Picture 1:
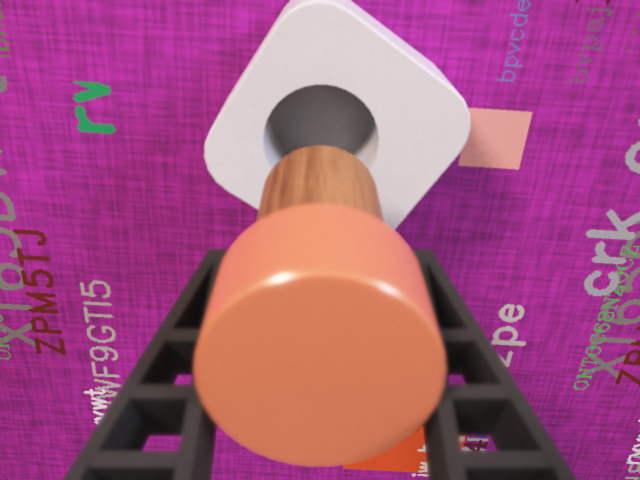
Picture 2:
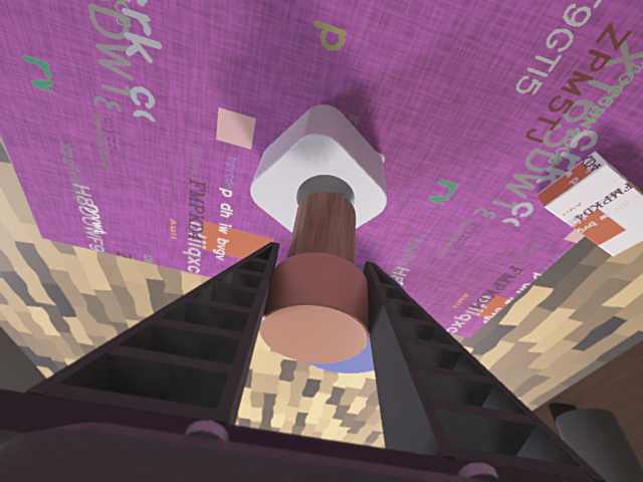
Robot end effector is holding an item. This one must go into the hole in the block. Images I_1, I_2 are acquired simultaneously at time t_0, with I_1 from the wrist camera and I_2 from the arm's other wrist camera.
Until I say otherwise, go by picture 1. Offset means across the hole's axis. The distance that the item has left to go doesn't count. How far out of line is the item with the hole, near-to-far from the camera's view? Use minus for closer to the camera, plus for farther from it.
+6.2 mm
